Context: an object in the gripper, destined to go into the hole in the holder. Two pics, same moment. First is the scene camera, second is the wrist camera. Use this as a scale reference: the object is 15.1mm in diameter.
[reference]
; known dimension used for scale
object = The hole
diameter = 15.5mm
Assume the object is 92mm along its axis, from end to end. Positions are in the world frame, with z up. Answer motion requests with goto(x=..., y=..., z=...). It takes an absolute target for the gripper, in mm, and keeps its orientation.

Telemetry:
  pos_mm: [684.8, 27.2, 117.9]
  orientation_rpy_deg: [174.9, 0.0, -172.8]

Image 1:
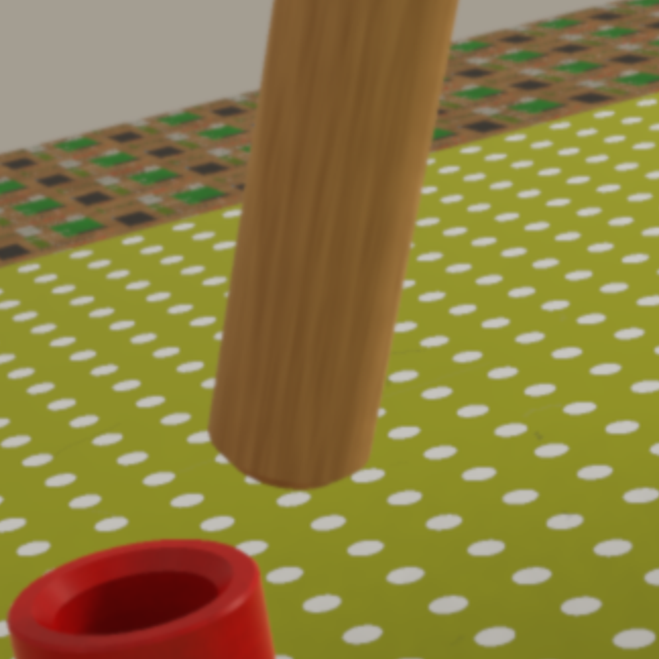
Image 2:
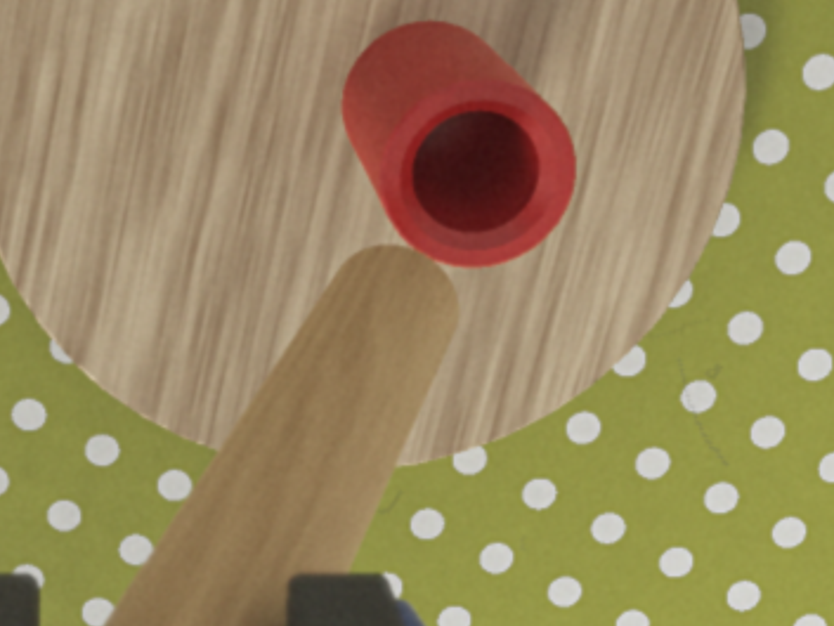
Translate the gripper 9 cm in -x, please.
goto(x=594.8, y=27.2, z=117.9)
